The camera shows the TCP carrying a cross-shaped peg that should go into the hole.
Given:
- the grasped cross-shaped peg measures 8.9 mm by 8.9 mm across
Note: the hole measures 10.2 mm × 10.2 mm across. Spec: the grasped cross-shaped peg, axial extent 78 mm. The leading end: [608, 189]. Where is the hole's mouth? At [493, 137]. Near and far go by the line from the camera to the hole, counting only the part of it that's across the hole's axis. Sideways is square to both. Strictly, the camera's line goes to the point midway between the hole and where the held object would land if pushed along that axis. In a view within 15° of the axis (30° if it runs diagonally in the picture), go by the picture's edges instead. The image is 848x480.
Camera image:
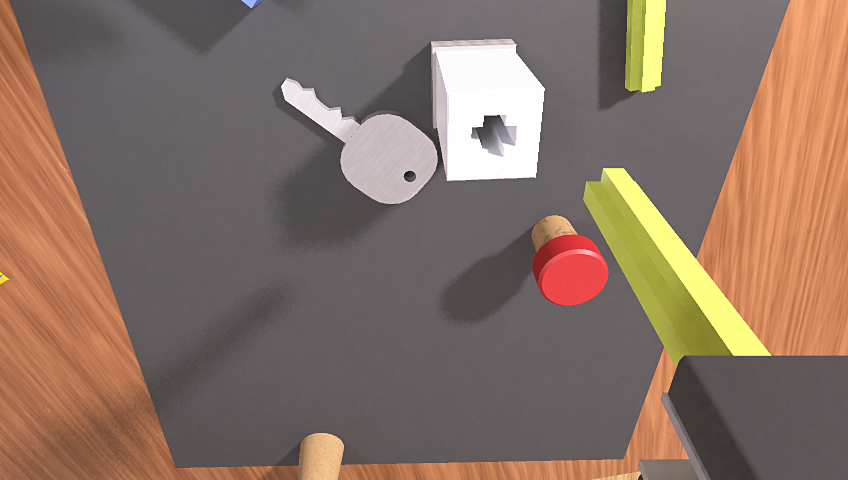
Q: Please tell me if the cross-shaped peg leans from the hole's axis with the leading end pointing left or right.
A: Right

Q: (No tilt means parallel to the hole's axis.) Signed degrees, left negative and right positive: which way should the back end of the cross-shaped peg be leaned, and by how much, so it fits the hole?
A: +1.8°

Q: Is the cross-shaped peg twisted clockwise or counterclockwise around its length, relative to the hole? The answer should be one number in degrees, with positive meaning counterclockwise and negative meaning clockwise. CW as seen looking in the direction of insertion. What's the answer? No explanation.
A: -1.3

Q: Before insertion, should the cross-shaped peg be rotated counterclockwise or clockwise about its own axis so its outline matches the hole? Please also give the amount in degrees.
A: Counterclockwise, 1.3 deg

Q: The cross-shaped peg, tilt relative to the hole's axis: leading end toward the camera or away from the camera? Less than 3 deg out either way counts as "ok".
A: ok

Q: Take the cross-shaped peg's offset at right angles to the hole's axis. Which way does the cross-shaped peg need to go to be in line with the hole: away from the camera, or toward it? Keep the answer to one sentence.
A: It needs to go toward the camera.

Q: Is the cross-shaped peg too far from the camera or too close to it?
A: Too far from the camera, by 9.8 mm.

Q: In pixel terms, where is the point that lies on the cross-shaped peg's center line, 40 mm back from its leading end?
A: [705, 336]

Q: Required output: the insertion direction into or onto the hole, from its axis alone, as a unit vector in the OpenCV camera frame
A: [-0.04, -0.53, 0.85]

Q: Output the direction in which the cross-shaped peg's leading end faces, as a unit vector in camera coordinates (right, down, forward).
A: [0.00, -0.53, 0.85]

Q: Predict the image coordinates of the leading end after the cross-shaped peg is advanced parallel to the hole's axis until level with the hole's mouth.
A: [569, 137]

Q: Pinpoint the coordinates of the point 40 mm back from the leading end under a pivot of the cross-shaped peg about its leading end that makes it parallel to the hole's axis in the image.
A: [718, 338]
